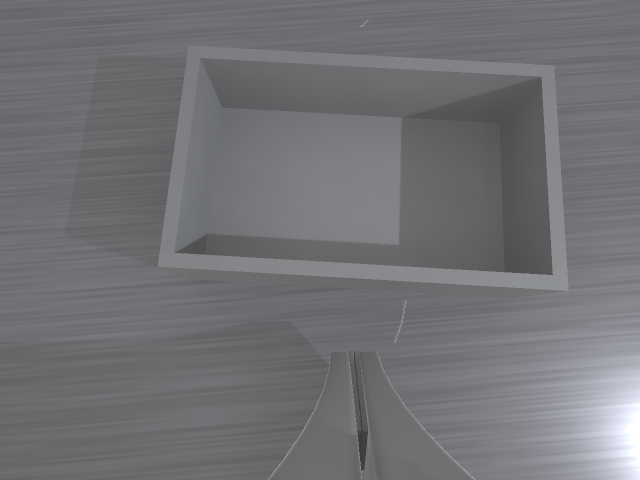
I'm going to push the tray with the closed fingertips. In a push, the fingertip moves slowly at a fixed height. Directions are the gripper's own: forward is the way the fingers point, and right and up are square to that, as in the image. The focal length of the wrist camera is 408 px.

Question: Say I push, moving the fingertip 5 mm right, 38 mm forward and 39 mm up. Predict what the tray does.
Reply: It slides along with almost no turn.

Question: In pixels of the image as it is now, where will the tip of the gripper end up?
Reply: (362, 197)

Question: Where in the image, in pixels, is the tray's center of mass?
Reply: (359, 184)

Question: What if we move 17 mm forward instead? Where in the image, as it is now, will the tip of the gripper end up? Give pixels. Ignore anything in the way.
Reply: (348, 330)

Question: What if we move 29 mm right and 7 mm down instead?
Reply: (446, 385)
